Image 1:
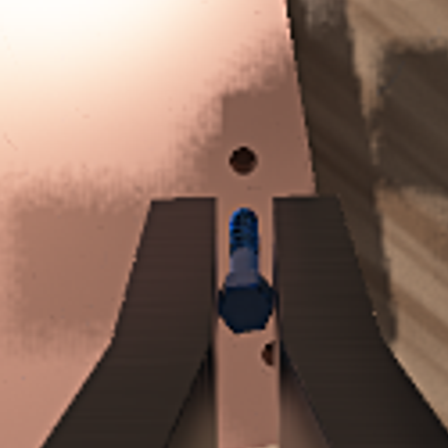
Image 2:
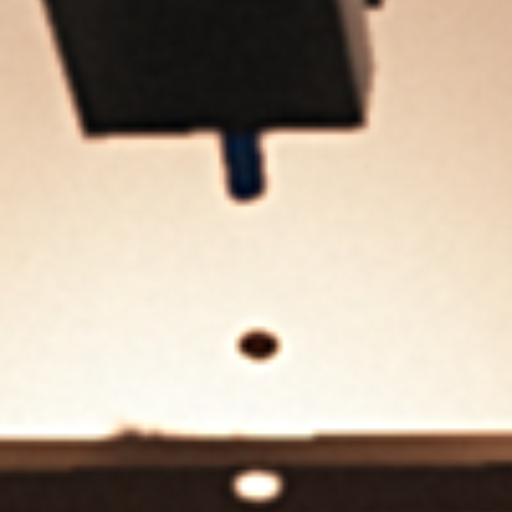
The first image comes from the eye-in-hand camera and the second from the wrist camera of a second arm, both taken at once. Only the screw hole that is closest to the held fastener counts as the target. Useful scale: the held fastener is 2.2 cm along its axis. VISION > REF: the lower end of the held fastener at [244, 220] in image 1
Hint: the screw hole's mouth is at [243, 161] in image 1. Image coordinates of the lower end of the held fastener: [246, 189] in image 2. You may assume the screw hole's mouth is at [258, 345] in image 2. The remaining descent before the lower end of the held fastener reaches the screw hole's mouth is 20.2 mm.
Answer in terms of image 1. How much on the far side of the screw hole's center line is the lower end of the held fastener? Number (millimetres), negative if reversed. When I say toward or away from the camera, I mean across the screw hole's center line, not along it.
+1.5
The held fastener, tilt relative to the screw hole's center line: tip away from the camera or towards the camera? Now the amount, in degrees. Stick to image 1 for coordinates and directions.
Towards, 6 degrees
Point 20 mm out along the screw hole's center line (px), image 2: [263, 193]
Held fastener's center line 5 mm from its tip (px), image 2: [241, 149]
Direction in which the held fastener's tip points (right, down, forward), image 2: [0.10, 0.63, 0.77]
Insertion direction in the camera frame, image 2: [0.00, 0.62, 0.78]
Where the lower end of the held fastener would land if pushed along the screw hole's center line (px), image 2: [242, 343]
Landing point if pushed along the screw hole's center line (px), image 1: [243, 170]
